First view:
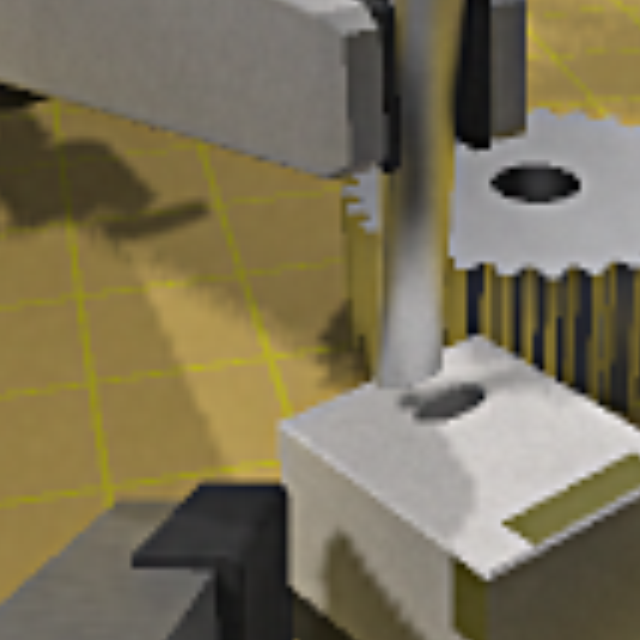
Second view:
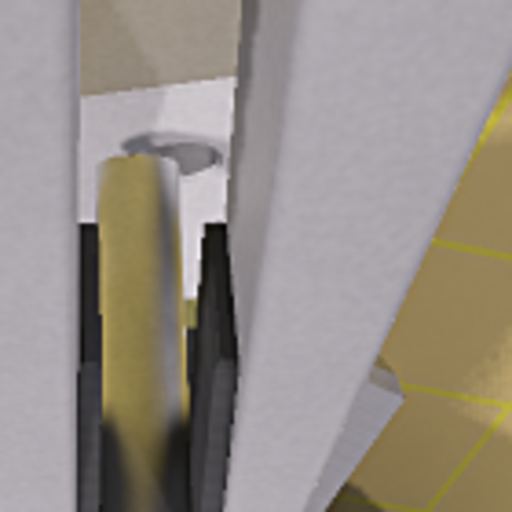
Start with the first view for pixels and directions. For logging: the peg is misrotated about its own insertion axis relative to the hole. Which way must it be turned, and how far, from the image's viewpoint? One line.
counterclockwise 9 degrees

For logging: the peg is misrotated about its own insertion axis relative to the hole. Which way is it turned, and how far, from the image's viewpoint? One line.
clockwise 9 degrees

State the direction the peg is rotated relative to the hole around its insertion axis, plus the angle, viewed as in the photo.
clockwise, 9°

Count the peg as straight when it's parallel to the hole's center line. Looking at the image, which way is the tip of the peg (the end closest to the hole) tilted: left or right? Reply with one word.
left

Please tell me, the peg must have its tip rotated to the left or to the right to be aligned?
To the right.

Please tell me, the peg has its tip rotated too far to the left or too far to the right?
Too far to the left.

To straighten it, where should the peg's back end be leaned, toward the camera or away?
It should be leaned away from the camera.

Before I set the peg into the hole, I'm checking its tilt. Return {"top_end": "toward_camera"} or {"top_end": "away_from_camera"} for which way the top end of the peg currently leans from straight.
{"top_end": "toward_camera"}

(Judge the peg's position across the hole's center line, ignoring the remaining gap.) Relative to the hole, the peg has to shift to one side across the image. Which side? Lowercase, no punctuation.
right

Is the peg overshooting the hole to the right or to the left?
left
